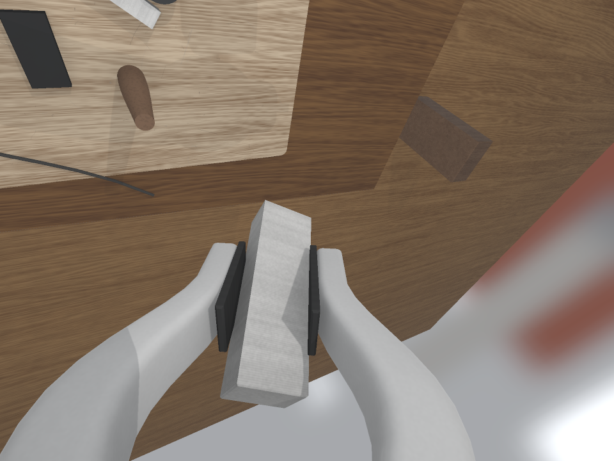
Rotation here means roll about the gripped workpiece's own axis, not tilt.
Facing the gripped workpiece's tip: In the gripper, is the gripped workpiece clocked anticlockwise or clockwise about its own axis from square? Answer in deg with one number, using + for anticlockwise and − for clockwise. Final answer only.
25
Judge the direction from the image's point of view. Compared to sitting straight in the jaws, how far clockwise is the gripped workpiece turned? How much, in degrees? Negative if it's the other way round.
25
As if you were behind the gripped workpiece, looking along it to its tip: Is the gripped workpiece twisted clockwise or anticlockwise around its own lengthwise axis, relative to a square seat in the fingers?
clockwise
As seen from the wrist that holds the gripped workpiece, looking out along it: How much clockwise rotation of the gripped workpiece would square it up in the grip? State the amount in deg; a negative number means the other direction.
-25
